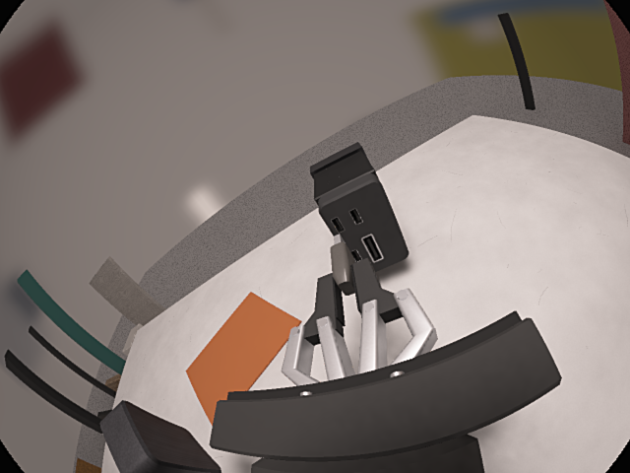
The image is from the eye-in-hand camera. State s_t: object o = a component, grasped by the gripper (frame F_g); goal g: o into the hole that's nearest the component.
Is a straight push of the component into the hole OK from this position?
Yes. It's lined up and straight, so slide it straight in.
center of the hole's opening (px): (337, 225)
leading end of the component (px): (340, 241)
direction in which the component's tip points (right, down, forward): [0.00, -0.58, 0.82]
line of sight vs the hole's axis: 32.8°
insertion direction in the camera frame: [0.00, -0.58, 0.82]
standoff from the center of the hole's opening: 20.0 mm
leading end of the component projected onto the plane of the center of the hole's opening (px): (337, 225)
